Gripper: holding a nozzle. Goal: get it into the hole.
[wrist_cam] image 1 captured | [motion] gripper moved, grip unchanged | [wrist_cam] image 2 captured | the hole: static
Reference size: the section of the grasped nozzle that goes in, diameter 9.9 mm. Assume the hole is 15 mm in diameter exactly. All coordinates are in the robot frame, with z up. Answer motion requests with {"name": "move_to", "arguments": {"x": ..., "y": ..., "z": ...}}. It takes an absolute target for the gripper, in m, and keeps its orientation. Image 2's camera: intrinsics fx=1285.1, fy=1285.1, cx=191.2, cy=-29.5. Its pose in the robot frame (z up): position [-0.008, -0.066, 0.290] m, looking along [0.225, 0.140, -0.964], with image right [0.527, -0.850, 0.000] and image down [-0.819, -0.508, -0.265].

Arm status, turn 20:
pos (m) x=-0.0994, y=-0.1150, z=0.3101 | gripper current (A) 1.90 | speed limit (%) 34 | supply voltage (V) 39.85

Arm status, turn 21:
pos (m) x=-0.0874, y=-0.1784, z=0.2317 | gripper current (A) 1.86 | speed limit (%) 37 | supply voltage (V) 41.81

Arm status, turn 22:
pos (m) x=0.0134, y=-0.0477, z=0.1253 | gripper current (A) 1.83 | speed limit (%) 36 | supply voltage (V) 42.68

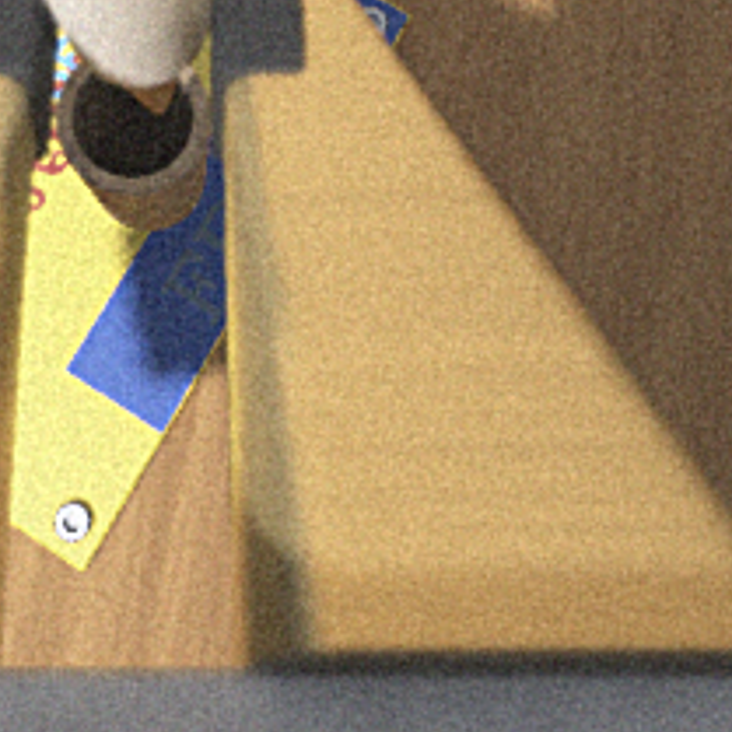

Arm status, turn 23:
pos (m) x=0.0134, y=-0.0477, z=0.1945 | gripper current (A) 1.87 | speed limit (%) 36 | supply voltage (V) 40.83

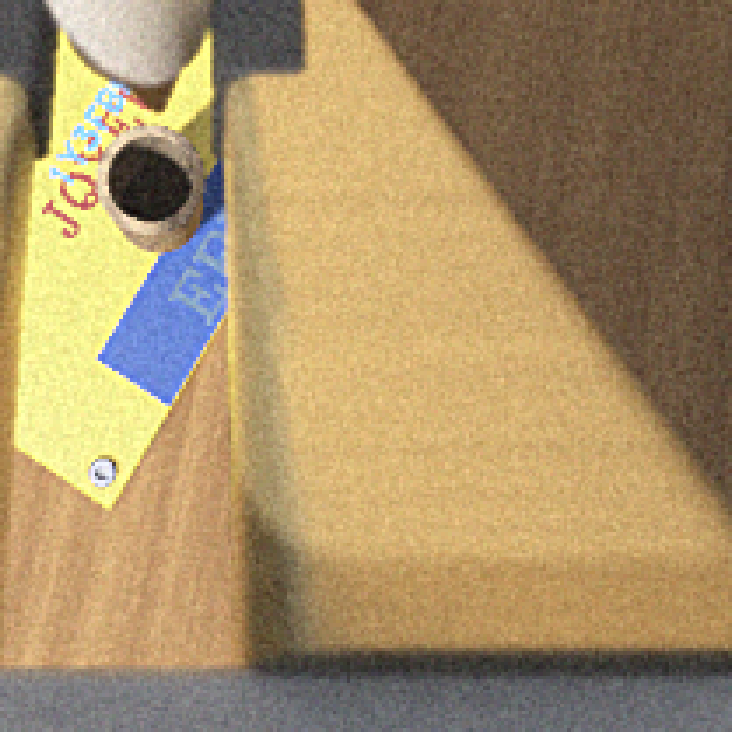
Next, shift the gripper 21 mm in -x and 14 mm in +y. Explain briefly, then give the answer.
Now at x=0.0134, y=-0.0477, z=0.1945
Move by x=-0.0210, y=0.0140, z=0.0000
x: 0.0134 - 0.0210 = -0.0076
y: -0.0477 + 0.0140 = -0.0337
z: 0.1945 + 0.0000 = 0.1945
So: {"name": "move_to", "arguments": {"x": -0.0076, "y": -0.0337, "z": 0.1945}}
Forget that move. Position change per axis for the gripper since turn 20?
x=0.1128, y=0.0673, z=-0.1156
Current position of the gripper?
x=0.0134, y=-0.0477, z=0.1945
